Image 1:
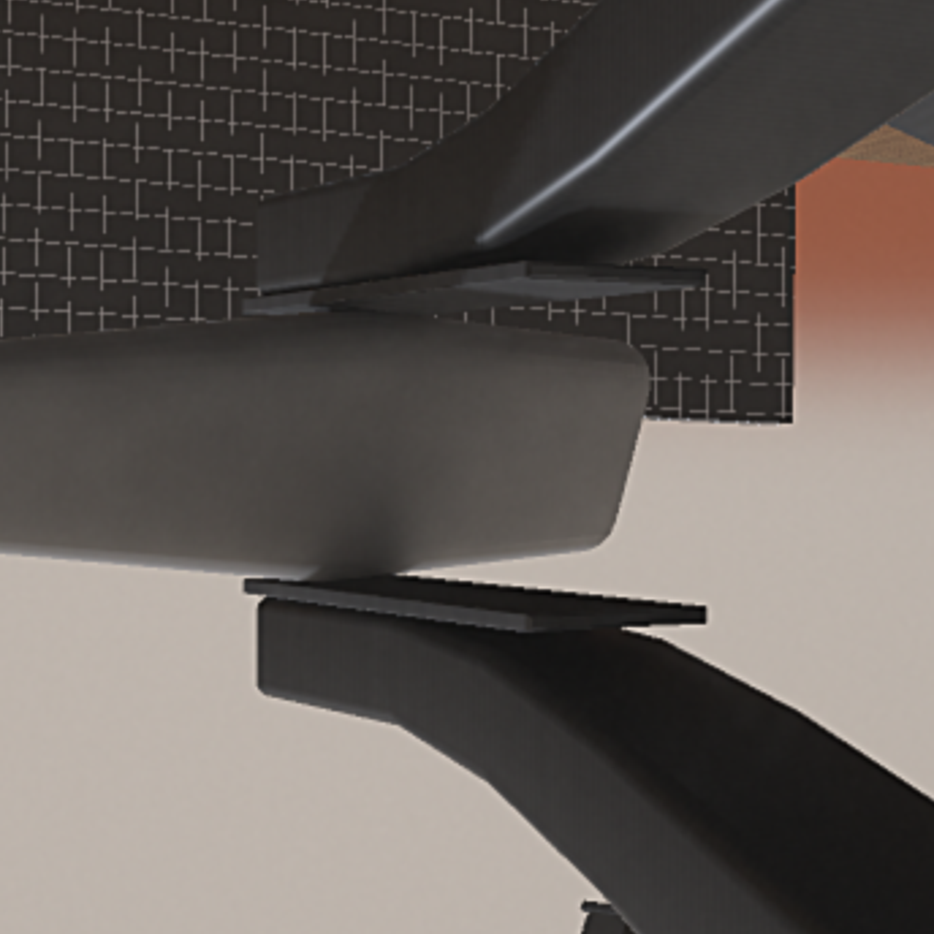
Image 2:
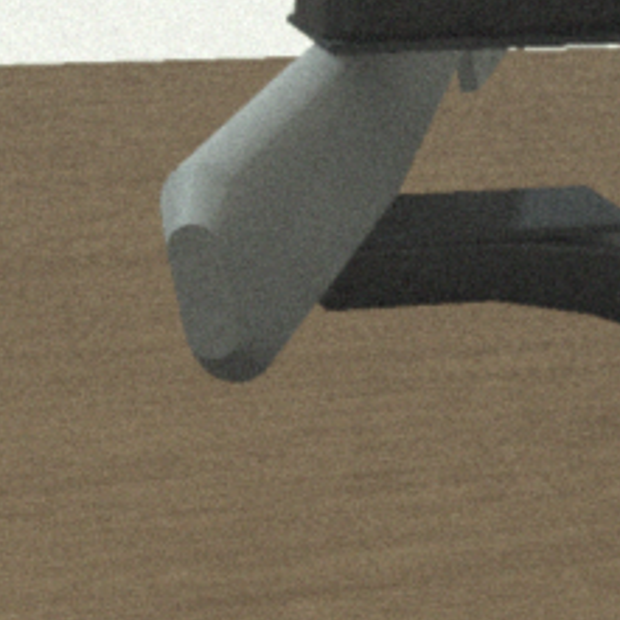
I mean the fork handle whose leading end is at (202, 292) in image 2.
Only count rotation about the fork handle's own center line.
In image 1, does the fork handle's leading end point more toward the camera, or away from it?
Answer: Away
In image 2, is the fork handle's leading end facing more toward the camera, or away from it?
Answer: Toward
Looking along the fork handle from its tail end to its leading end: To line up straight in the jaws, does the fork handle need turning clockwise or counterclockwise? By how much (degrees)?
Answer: Counterclockwise, 15°
